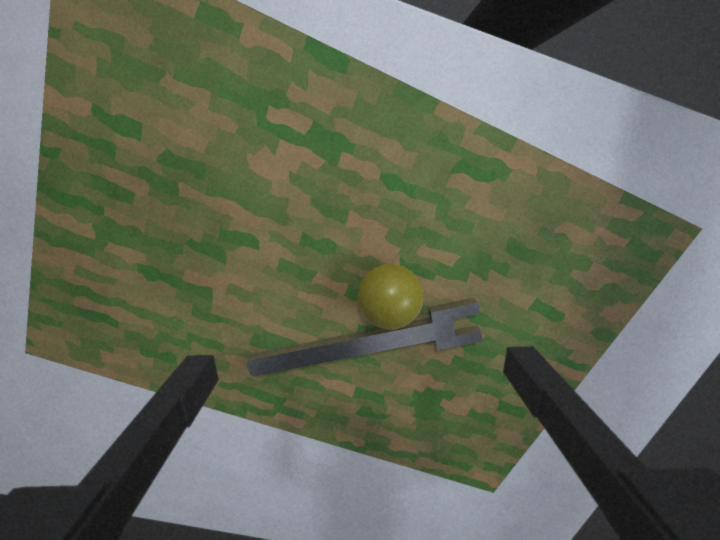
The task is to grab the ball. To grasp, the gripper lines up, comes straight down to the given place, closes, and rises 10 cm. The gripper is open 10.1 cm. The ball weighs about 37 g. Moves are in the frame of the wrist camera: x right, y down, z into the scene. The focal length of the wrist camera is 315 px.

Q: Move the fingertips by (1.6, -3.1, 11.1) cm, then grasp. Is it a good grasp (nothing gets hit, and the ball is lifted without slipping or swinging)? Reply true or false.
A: false
